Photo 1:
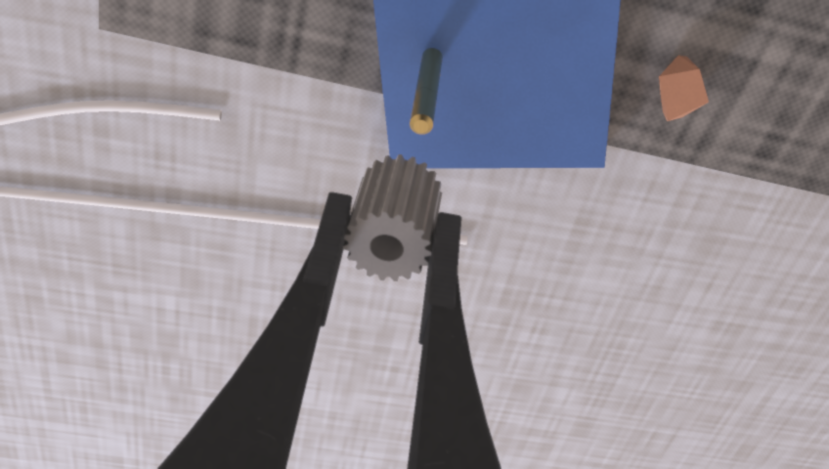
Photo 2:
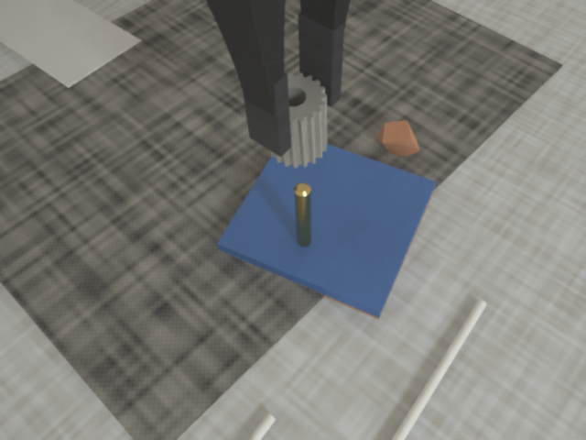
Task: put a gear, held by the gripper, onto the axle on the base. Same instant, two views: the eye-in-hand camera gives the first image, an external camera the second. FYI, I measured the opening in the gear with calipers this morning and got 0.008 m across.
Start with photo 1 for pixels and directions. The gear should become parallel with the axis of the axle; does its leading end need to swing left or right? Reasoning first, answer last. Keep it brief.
Leading end at (401, 188)
20 mm back along its center line: (389, 237)
If it were straight, that would be at (392, 238)
The difference has a component of 3.6 px left
At about 4.24 px/mm, that's 3.6 / 4.24 = 0.8 mm
Its rear end leans asin(0.8 / 20) = 2° that way, so its leading end points right
=> left

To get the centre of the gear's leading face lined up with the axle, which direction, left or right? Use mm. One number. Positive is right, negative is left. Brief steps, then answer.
Leading end at (401, 188), axle at (421, 126)
Gap along the axis ≈ 29.8 mm
Pushed straight on, it lands at (412, 126)
Its miss has a component of 8.2 px left
Scale that way ≈ 3.53 px/mm
Offset = 8.2 / 3.53 = 2.3 mm
=> 2.3

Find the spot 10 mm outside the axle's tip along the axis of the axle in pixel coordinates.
(417, 145)

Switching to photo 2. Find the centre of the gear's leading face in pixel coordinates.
(297, 143)

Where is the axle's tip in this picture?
(302, 187)

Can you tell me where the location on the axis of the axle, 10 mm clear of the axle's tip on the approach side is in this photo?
(301, 172)

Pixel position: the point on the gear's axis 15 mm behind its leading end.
(295, 115)

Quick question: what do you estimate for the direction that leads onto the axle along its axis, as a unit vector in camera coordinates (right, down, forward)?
[0.04, 0.53, 0.85]

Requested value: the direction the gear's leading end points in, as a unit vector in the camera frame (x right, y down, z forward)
[0.06, 0.50, 0.86]

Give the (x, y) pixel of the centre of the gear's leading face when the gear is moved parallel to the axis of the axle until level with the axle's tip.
(299, 192)
